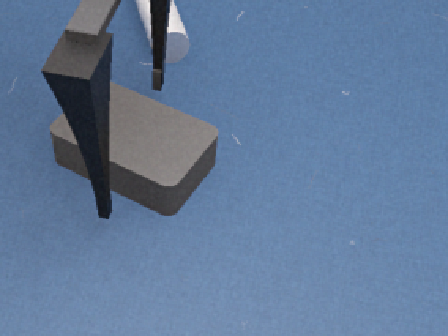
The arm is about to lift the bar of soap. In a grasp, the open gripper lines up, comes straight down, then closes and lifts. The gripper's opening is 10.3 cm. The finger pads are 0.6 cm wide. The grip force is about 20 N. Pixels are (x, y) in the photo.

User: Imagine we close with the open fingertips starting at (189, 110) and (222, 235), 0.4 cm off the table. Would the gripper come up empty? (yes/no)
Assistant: yes
